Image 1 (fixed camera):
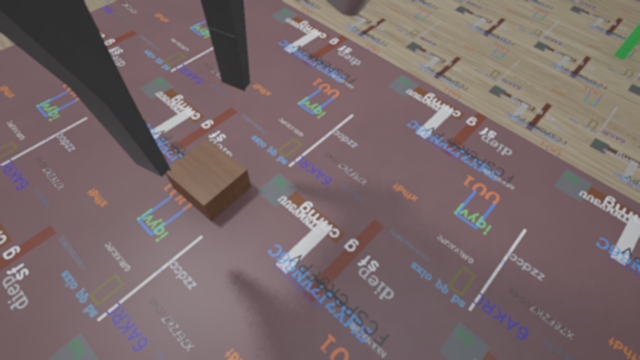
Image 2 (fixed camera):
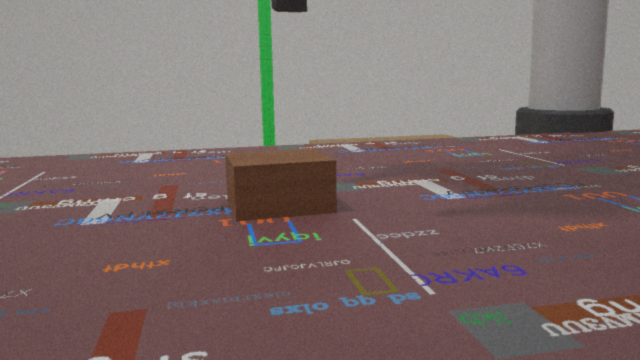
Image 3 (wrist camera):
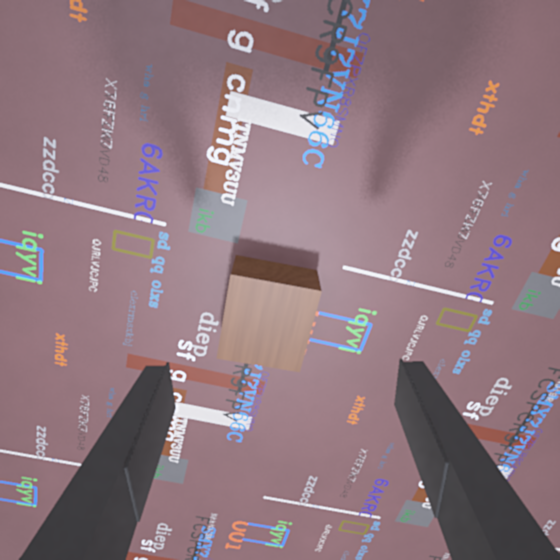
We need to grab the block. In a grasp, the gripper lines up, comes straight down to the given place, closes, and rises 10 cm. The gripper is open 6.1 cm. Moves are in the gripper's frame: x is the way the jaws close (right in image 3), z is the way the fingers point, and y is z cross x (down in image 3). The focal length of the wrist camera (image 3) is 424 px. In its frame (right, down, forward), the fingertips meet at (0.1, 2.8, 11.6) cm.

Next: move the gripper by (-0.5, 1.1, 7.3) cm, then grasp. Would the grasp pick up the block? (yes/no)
yes

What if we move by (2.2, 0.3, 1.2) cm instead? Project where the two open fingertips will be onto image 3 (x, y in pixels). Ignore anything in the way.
(255, 367) and (459, 364)
